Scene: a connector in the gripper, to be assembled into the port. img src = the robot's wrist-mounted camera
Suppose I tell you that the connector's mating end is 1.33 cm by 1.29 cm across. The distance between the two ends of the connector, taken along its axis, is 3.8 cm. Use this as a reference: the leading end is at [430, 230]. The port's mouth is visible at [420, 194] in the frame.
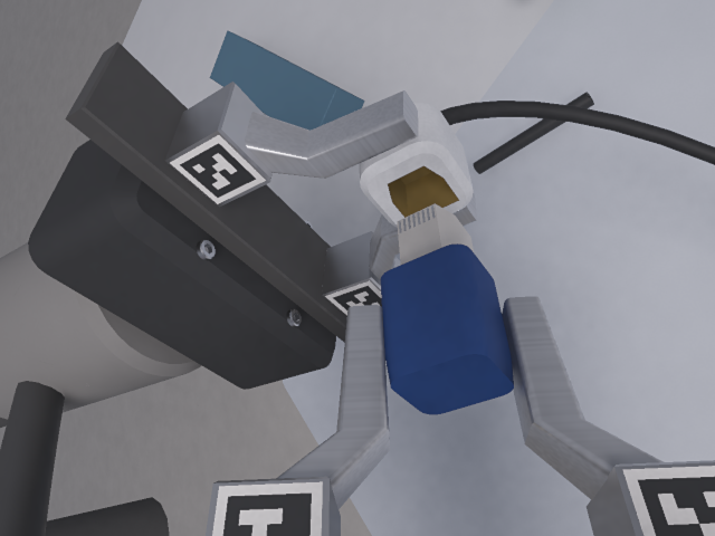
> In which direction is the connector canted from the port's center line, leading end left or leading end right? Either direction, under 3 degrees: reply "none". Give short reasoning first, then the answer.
Leading end at [430, 230]
30 mm back along its center line: [447, 349]
If it were straight, that would be at [446, 349]
The difference has a component of 0.5 px right
At about 5.57 px/mm, that's 0.5 / 5.57 = 0.1 mm
Its back end leans asin(0.1 / 30) = 0° that way
So: none
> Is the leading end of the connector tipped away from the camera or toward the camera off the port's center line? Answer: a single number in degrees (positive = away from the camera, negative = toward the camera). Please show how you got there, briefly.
If it were straight, the connector would be seen about 46° from end-on
It's seen about 46° from end-on
Its back end leans 46 - 46 = 0°
So: 0
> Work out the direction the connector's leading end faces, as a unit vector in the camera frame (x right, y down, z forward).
[-0.02, -0.76, 0.65]
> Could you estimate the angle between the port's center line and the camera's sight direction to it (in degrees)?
43 degrees
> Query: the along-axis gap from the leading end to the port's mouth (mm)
12.0 mm
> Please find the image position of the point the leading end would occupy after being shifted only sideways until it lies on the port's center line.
[425, 231]
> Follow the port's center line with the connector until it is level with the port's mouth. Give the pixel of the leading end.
[425, 192]
